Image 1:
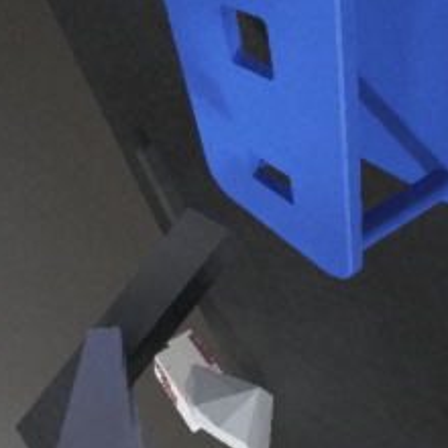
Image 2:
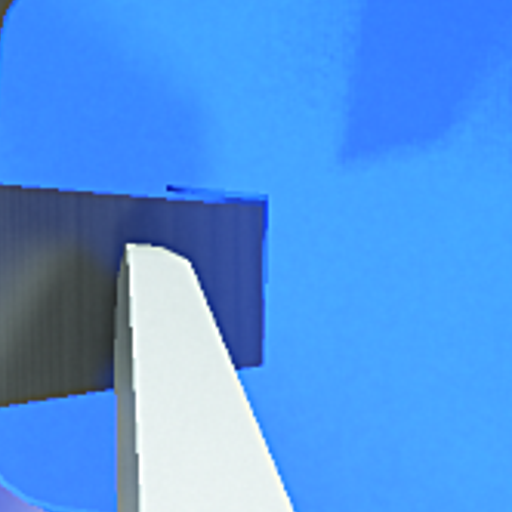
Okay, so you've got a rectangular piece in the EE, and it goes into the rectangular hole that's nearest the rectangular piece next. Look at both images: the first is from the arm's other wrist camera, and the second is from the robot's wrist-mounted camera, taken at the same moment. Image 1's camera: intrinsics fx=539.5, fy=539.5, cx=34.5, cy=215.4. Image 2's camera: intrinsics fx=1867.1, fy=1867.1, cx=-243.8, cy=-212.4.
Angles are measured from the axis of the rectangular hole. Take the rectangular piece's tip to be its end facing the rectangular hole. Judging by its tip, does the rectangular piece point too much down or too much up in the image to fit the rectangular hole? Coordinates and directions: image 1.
up
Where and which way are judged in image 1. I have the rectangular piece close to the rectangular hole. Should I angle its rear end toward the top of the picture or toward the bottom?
Top
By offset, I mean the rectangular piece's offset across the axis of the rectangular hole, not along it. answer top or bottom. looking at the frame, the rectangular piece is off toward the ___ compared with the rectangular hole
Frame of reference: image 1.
bottom
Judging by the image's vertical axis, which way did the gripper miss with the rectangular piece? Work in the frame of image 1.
Down
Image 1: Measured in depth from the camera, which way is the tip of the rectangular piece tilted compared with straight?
Toward the camera
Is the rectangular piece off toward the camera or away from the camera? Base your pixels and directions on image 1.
toward the camera
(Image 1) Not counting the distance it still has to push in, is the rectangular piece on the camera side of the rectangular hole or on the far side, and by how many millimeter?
On the camera side, 2.1 mm.
